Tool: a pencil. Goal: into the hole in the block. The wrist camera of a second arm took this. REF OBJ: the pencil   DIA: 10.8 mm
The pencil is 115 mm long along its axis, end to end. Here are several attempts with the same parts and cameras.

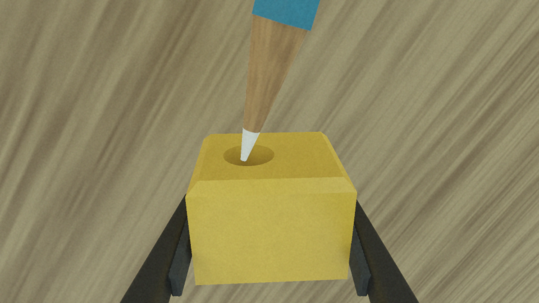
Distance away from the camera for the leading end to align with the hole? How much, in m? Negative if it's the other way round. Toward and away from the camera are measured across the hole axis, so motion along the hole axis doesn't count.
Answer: 0.0113
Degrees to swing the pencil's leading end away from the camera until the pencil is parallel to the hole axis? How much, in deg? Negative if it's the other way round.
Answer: 0
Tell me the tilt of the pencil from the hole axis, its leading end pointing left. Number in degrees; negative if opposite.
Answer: 16
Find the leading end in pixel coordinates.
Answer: (243, 159)
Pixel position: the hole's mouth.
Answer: (248, 154)
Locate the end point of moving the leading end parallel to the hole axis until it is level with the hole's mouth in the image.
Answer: (244, 179)

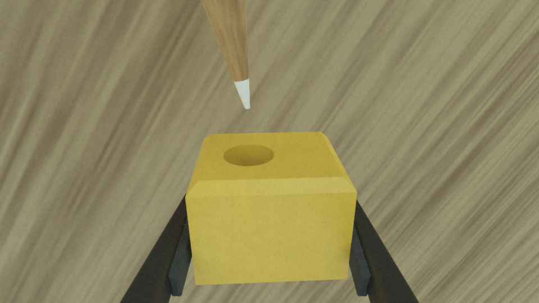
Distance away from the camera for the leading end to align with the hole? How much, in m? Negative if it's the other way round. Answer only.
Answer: -0.0017
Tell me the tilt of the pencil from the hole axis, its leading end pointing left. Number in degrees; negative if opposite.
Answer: -10
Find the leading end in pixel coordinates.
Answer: (247, 108)
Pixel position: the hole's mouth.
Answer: (248, 154)
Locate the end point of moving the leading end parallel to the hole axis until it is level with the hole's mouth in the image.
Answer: (248, 151)

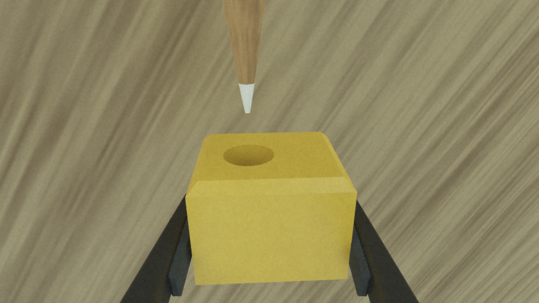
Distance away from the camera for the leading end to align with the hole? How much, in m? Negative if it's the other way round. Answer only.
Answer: 0.0000
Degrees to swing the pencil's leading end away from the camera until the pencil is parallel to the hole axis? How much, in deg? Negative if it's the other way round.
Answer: 0
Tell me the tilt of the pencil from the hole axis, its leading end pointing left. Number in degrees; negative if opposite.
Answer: 0
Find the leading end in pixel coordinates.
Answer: (247, 112)
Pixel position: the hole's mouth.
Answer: (248, 154)
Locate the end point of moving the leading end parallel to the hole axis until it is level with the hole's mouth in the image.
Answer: (248, 154)

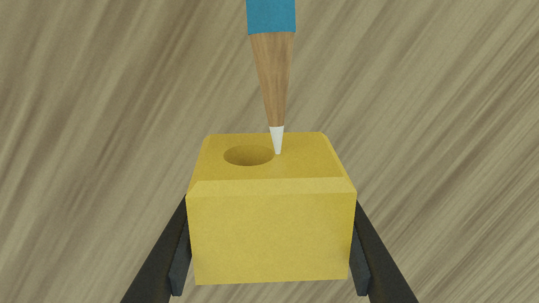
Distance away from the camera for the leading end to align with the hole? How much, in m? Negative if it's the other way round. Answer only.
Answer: 0.0002
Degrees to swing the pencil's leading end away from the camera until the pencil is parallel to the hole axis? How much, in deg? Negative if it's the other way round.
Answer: 10
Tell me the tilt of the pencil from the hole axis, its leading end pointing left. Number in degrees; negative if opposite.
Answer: -3
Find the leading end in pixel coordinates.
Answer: (277, 153)
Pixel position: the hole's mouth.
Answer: (248, 154)
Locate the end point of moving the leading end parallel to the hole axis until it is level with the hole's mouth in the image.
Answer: (277, 154)

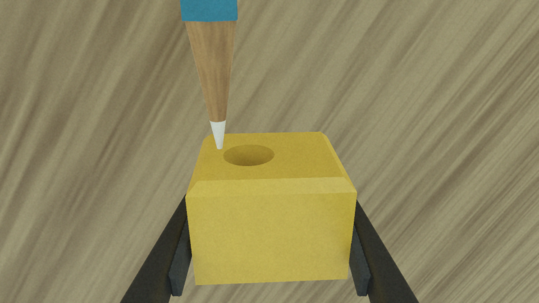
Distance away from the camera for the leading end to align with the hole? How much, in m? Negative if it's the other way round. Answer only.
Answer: 0.0027
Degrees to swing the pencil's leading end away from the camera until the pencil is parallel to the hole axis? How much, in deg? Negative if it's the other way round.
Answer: 0
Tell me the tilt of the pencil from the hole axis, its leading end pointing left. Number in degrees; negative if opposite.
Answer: 0
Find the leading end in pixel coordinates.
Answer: (219, 148)
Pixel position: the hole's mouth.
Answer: (248, 154)
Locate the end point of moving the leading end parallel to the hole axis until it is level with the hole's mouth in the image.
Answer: (220, 161)

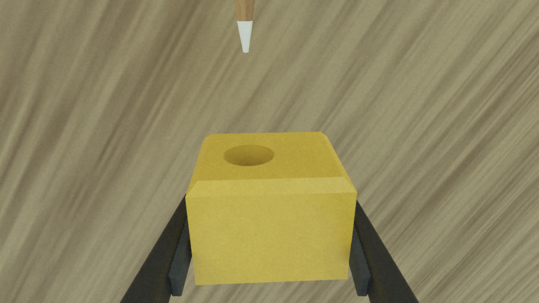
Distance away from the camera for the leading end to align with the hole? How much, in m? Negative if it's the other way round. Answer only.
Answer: -0.0064
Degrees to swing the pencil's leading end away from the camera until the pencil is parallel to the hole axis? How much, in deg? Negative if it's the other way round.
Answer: 0
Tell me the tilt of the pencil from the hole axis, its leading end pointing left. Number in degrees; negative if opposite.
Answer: 0
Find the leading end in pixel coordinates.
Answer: (245, 52)
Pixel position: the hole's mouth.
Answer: (248, 154)
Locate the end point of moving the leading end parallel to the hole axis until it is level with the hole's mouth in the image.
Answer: (248, 143)

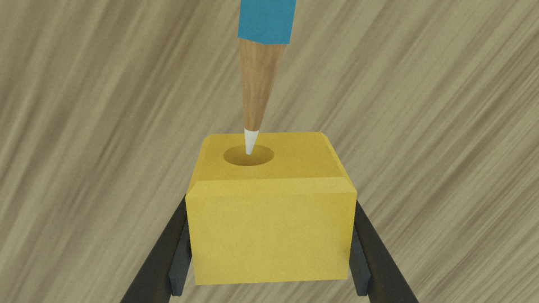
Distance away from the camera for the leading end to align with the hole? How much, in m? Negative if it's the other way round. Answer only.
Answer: -0.0002
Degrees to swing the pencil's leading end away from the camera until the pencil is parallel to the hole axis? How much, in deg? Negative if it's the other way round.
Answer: -6
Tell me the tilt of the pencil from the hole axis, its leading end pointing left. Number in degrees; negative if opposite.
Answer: 8
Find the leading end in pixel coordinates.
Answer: (248, 153)
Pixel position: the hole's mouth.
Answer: (248, 154)
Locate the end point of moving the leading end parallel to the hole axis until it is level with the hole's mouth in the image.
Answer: (248, 154)
